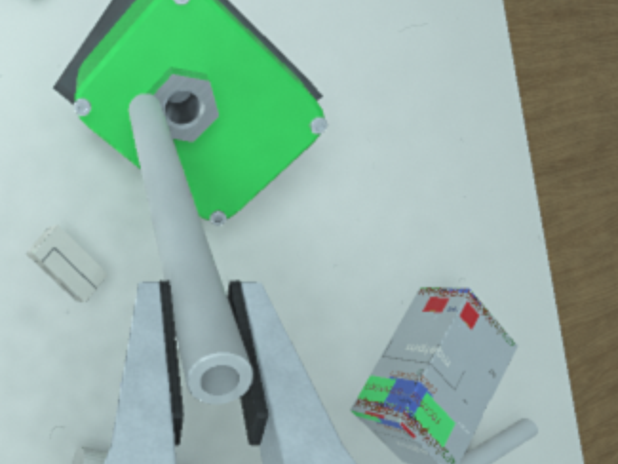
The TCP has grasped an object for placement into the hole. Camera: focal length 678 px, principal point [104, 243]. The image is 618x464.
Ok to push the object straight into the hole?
Not yet. Tilt the object's back end 2 degrees left, pivoting on its leading end. Shift the object 12.9 mm right and 5.8 mm away from the camera. Then guide it straight in.
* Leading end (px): [144, 109]
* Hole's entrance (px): [183, 109]
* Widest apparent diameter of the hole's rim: 36 px
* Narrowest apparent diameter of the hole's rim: 33 px
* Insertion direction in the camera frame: [0.00, -0.51, 0.86]
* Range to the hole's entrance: 24.6 cm
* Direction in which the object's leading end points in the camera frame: [-0.04, -0.49, 0.87]
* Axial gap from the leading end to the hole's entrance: 7.2 mm
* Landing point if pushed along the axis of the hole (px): [143, 102]
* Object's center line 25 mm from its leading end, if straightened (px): [148, 136]
